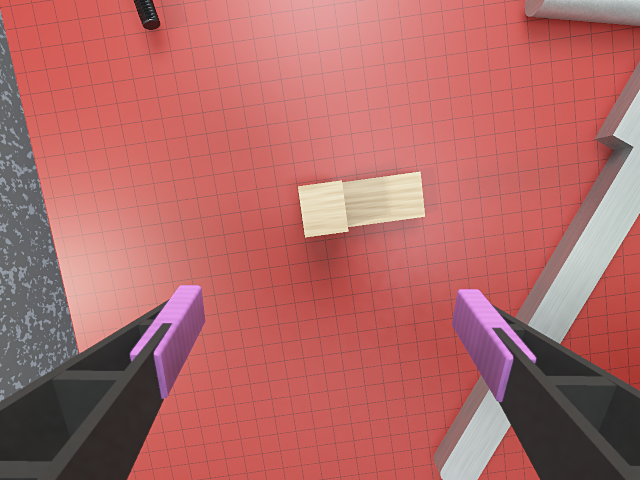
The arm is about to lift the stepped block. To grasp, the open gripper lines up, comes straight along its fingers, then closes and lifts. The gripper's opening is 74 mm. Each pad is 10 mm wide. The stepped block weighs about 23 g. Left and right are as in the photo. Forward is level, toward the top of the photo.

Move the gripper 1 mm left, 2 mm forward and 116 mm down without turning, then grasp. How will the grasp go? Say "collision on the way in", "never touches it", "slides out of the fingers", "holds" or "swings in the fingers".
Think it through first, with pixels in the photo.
Open fingertips: (260, 246) and (380, 248)
Their height above the table: 7 mm
Way in: clear.
Between the pads: nothing. They close 5 mm to the side of it.
Answer: never touches it

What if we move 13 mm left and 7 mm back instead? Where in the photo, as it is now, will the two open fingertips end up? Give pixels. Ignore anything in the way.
(161, 327) and (410, 330)

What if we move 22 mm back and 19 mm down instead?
(223, 349) and (430, 351)

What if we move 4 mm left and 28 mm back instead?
(193, 394) and (436, 397)

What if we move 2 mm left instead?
(196, 304) and (446, 307)

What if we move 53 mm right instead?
(383, 303) and (630, 307)

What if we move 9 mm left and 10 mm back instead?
(174, 336) and (422, 339)
